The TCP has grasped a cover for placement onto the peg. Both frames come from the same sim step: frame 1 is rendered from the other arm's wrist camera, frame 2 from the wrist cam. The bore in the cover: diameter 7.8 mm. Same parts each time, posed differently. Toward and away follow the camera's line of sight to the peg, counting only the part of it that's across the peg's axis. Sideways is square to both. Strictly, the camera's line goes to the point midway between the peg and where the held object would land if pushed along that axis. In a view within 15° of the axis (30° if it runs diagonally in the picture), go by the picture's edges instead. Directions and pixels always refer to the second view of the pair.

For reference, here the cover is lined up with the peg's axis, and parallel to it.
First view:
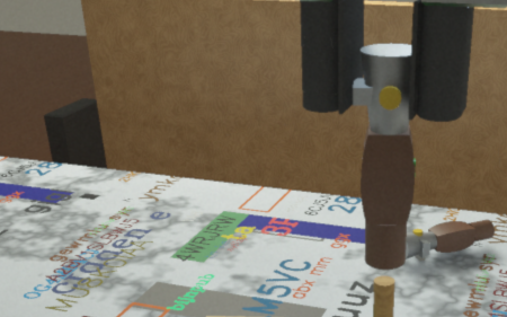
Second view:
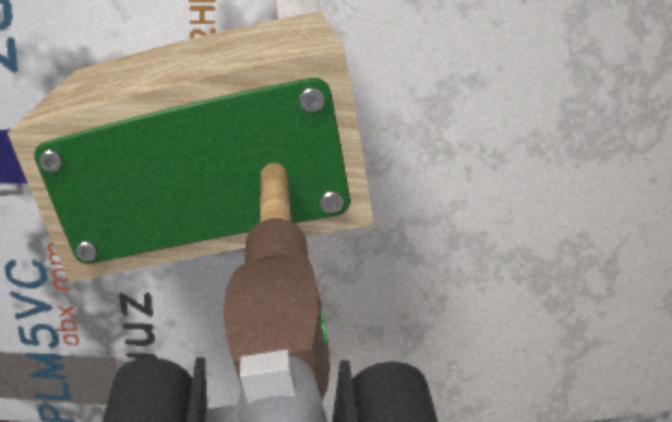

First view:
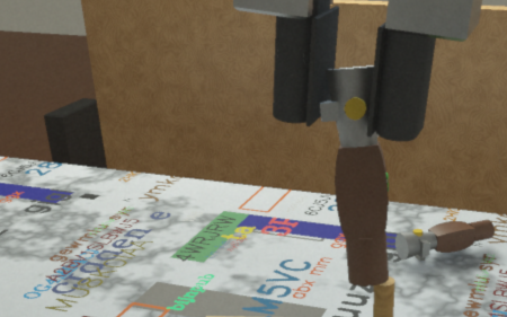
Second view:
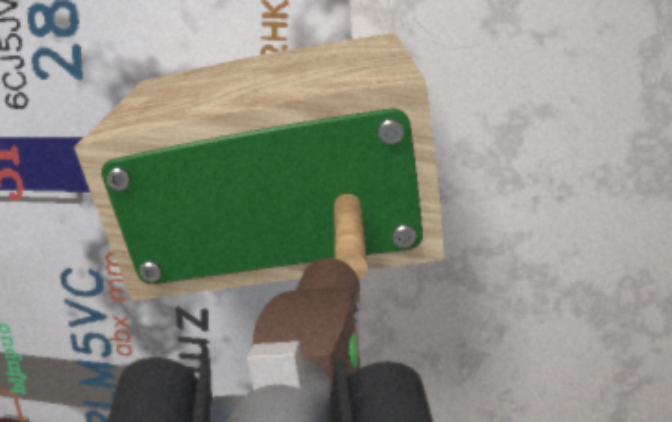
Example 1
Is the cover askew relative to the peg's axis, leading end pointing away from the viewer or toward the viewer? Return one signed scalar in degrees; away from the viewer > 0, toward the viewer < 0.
10.9
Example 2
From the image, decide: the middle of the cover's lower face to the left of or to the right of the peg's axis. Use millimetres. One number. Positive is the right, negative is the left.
-5
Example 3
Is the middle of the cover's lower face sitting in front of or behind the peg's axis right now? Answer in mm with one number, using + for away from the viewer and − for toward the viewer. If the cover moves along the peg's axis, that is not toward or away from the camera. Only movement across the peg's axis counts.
4
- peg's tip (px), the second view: [351, 267]
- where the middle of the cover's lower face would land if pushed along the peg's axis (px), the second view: [330, 282]

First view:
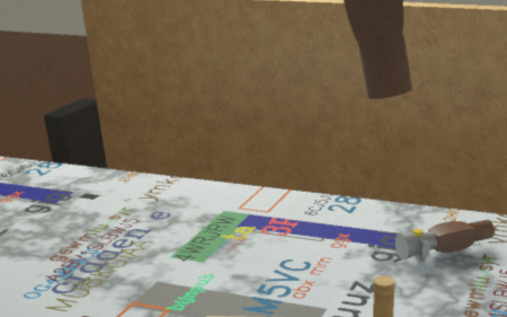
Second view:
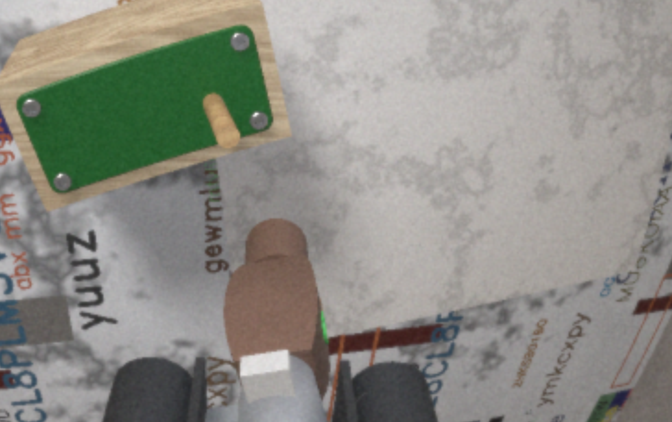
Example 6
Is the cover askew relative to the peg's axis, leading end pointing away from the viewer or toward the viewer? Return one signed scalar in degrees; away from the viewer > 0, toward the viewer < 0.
7.6
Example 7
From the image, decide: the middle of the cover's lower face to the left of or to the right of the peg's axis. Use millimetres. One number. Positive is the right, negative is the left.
0
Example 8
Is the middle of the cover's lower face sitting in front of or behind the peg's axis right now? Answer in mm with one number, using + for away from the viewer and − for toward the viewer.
0
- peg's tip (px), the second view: [228, 137]
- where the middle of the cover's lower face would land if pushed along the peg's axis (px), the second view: [228, 136]

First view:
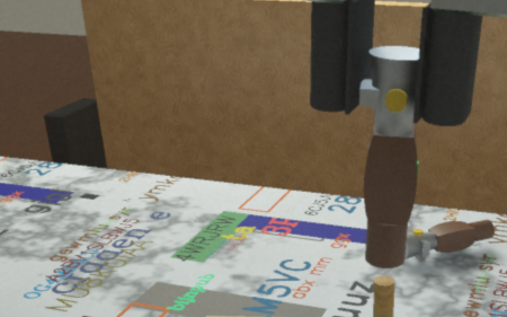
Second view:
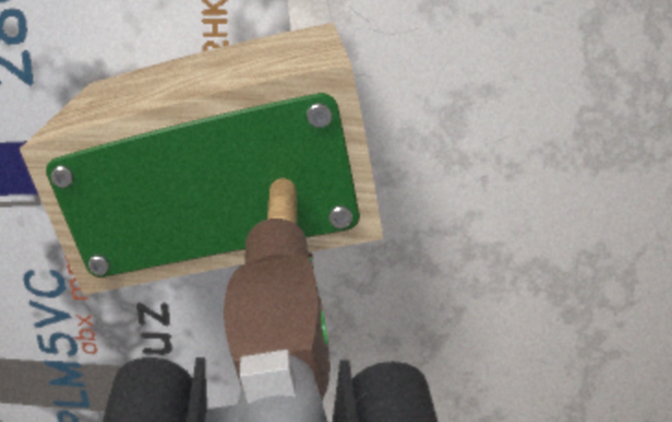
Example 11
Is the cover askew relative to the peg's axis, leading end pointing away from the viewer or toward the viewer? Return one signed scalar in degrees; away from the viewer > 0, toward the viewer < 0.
-0.2
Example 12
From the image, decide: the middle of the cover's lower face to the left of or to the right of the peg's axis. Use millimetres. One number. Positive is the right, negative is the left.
-1
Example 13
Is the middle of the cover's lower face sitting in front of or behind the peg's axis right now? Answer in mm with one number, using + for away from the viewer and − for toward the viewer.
-4
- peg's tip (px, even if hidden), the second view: [280, 247]
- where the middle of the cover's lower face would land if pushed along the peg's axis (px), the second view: [276, 232]

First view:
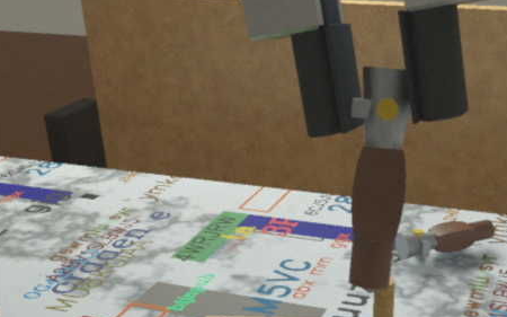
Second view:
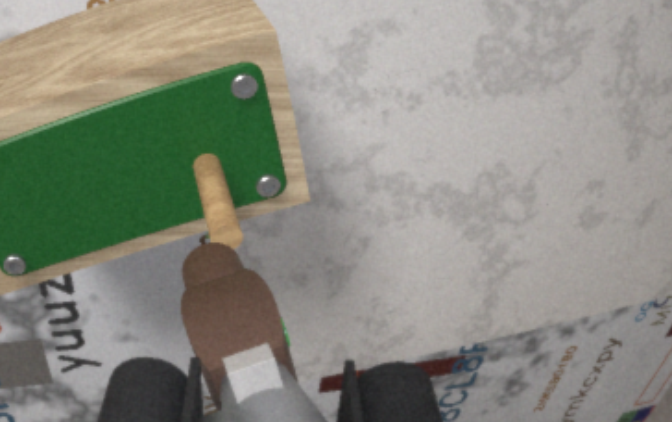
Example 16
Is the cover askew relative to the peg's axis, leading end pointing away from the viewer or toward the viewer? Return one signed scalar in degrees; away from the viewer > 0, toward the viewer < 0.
14.1
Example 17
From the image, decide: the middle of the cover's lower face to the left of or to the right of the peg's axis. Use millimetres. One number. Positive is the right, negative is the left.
-5
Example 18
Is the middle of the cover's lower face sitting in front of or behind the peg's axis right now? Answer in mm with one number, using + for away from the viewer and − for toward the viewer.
6
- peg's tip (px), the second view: [226, 238]
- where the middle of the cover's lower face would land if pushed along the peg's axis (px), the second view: [210, 265]
